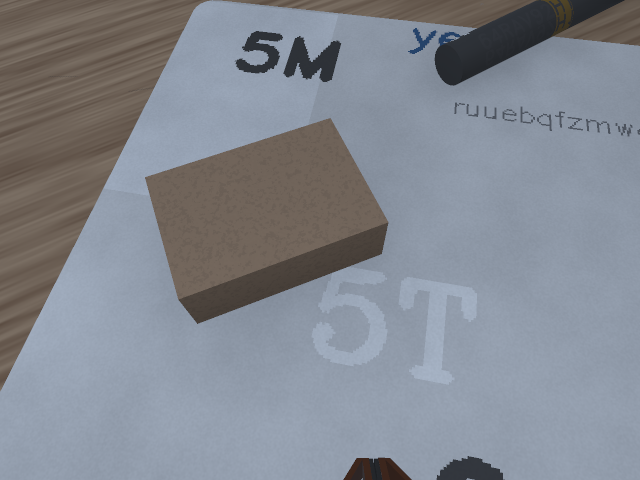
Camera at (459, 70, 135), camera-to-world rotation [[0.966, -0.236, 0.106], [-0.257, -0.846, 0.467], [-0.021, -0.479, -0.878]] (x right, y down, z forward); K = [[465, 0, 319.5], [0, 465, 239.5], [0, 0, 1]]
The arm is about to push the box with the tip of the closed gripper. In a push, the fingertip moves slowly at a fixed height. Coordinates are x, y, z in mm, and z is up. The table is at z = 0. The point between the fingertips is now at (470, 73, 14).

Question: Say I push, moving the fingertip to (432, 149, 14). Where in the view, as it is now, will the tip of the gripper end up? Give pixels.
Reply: (175, 232)

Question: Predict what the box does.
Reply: It slides, and turns clockwise by about 35° (seen from above).
